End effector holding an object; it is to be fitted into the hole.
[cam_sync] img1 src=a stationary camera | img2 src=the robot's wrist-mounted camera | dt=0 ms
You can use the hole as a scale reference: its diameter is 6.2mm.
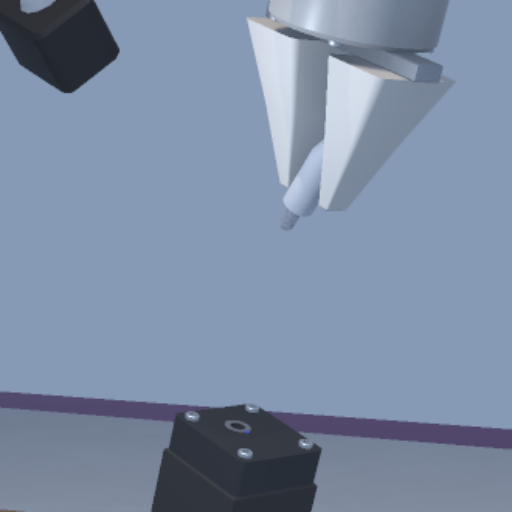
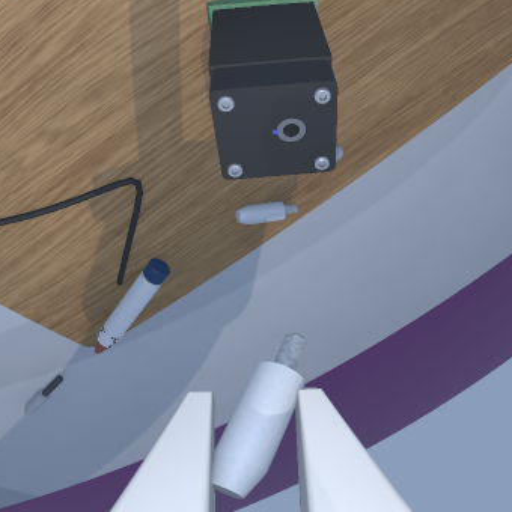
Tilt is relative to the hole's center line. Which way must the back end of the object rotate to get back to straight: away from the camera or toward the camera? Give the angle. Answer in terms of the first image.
Away from the camera, 19°
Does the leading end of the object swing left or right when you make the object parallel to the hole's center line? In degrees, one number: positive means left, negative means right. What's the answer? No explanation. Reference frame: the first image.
-16
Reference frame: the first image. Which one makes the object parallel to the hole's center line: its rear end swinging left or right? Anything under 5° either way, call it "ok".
left
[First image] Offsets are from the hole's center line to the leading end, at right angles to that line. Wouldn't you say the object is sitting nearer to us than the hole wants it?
Yes
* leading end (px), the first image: (284,226)
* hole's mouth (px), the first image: (237,426)
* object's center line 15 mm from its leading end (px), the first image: (303,197)
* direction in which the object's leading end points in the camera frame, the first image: [-0.37, 0.62, 0.69]
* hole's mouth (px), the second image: (291,130)
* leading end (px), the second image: (296,337)
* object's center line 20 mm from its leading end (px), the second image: (265,408)
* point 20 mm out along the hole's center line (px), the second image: (296,167)
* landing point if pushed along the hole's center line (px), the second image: (274,121)
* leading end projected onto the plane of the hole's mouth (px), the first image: (237,433)
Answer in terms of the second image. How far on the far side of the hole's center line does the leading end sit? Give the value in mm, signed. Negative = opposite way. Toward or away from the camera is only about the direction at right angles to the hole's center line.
-5
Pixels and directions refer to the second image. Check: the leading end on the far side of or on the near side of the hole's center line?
near side
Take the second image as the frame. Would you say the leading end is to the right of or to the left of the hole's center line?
left
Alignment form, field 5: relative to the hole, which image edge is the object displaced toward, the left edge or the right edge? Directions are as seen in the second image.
Left edge
